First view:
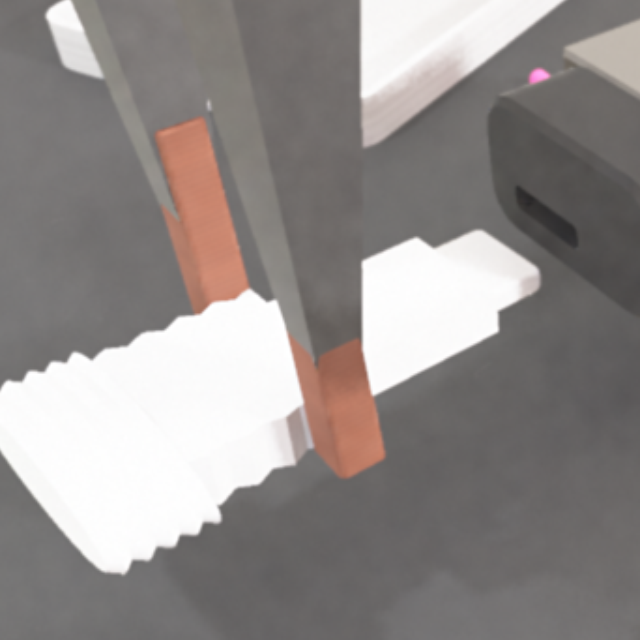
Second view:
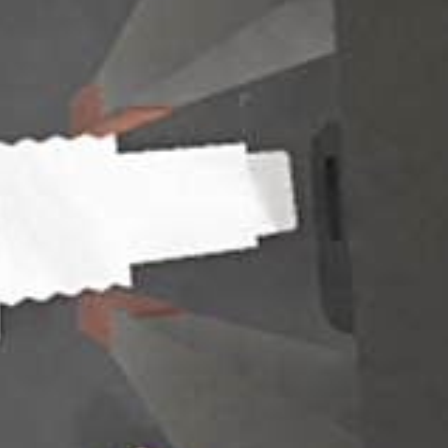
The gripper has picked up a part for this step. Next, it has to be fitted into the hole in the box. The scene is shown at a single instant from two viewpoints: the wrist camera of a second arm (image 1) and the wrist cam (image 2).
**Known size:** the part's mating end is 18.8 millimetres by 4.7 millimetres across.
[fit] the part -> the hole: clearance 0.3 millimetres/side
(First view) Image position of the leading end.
(509, 258)

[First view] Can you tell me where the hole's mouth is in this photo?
(546, 217)

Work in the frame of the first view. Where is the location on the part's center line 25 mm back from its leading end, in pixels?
(397, 311)

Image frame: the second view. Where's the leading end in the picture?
(286, 190)

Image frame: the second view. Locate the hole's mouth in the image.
(332, 198)

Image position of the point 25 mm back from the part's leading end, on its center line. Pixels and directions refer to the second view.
(191, 201)

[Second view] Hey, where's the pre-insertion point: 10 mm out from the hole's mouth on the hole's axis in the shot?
(293, 200)

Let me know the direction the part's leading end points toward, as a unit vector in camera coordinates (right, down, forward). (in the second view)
[0.95, -0.09, 0.31]

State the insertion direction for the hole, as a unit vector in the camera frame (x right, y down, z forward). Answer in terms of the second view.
[0.96, -0.03, 0.26]

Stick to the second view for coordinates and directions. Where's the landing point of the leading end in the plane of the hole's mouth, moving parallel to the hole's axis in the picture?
(313, 189)

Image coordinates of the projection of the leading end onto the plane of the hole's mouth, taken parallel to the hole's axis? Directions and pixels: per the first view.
(540, 244)

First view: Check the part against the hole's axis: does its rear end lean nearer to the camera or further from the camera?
Nearer

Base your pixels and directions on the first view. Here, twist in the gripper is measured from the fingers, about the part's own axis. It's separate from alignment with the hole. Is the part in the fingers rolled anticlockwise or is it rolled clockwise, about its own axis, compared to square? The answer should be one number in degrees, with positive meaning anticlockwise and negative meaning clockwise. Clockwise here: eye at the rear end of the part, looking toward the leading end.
0

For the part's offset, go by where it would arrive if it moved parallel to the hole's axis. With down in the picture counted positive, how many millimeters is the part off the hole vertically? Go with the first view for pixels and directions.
4.1 mm

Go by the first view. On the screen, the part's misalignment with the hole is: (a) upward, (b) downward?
(b) downward

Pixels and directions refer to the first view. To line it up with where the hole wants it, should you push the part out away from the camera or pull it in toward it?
Pull in

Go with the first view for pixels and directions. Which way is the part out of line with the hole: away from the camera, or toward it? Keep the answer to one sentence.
It is out of line away from the camera.

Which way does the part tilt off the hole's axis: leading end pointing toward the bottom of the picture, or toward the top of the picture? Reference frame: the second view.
Up

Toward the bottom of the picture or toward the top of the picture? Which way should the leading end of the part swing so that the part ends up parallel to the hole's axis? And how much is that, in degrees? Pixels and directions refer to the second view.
4° down

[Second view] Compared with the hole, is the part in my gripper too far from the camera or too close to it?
It's too far from the camera.
